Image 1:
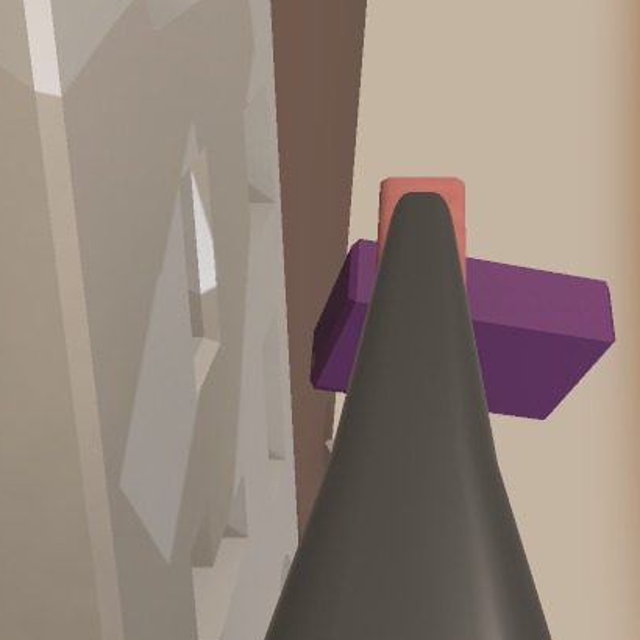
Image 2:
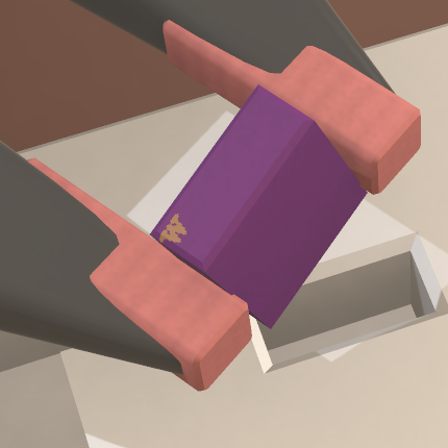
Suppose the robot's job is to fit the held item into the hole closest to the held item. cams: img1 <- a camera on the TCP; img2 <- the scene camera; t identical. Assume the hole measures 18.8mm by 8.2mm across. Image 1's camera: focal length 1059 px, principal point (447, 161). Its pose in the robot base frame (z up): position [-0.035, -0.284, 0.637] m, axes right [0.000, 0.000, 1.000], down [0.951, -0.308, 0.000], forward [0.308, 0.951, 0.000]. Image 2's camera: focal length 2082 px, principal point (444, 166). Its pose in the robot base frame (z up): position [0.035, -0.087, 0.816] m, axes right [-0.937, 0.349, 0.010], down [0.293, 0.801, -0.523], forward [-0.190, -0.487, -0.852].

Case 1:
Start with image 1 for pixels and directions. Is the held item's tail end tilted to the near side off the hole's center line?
No

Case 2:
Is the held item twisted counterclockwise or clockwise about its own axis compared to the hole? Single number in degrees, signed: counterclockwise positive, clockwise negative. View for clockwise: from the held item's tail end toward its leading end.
+33.1

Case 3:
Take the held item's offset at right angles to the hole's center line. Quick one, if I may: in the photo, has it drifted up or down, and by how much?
Down, 4.5 mm

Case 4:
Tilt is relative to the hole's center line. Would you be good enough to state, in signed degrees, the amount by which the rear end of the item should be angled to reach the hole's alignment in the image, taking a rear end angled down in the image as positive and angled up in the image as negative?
-8.9°

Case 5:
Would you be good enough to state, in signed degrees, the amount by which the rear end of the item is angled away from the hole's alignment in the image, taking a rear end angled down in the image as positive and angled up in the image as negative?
+8.9°
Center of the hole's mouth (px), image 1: (201, 268)
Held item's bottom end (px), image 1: (329, 315)
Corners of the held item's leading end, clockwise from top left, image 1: (351, 246), (348, 298), (309, 379), (313, 331)
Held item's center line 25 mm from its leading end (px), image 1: (571, 353)
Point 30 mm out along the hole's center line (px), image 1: (514, 268)
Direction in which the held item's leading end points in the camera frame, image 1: [-0.95, -0.19, -0.24]
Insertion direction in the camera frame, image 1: [-1.00, 0.00, 0.00]
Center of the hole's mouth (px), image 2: (342, 301)
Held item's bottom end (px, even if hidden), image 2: (295, 245)
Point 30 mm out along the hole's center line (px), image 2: (332, 157)
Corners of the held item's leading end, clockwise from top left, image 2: (319, 168), (361, 195), (271, 322), (229, 294)
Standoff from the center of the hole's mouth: 1.23 cm
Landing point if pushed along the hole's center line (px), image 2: (301, 300)
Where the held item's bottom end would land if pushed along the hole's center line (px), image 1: (200, 315)

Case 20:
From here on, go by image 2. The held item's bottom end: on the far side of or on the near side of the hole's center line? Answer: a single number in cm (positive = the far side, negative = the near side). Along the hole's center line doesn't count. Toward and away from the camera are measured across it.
+0.06

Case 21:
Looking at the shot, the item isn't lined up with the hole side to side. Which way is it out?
Left

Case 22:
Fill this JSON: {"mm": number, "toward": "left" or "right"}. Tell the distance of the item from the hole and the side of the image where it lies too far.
{"mm": 4.4, "toward": "left"}
